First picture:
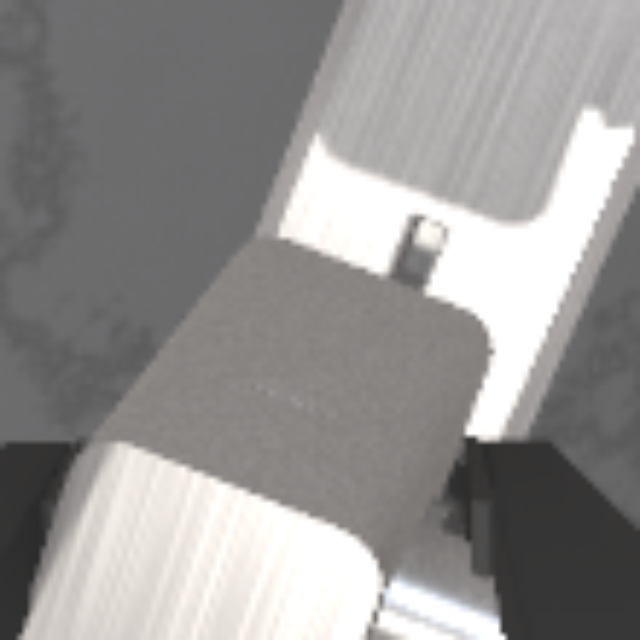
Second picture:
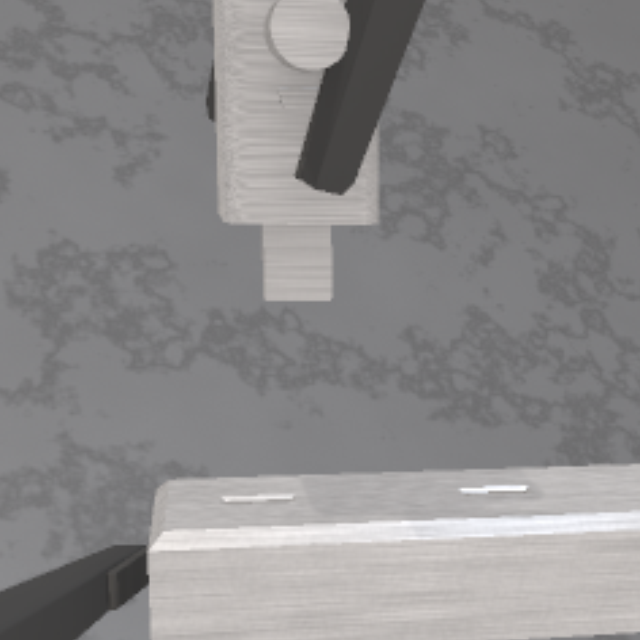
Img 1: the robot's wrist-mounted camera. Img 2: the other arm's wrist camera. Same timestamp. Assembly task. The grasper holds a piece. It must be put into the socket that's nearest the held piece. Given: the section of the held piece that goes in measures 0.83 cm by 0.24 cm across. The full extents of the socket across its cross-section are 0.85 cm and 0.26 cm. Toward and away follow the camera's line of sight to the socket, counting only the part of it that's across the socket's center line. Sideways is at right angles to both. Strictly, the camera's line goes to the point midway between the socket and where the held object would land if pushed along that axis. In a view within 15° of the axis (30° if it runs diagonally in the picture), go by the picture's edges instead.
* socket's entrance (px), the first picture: (410, 271)
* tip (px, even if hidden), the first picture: (366, 337)
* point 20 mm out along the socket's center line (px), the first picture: (353, 365)
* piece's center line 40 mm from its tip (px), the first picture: (211, 594)
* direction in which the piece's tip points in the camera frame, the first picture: [0.24, -0.32, 0.91]
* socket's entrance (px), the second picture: (258, 499)
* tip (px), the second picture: (297, 299)
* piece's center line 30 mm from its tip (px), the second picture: (294, 50)
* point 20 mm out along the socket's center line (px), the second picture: (255, 347)
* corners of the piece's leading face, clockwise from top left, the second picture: (264, 298), (327, 298), (330, 300), (266, 301)
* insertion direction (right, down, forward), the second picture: [-0.03, 0.97, 0.24]
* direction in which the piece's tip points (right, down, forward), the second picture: [-0.03, 0.97, 0.24]
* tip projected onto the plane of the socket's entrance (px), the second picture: (299, 499)
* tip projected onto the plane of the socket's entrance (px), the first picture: (439, 216)

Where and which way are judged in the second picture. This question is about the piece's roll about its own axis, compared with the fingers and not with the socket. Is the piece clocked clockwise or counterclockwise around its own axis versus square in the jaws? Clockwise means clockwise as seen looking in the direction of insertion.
clockwise

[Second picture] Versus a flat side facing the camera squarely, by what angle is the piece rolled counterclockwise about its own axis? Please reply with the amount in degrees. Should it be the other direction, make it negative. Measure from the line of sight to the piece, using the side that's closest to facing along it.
6

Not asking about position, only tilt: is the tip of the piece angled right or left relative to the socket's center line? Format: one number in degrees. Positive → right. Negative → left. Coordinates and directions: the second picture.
0

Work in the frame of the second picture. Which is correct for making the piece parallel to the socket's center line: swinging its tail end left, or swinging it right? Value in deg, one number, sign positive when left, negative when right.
0
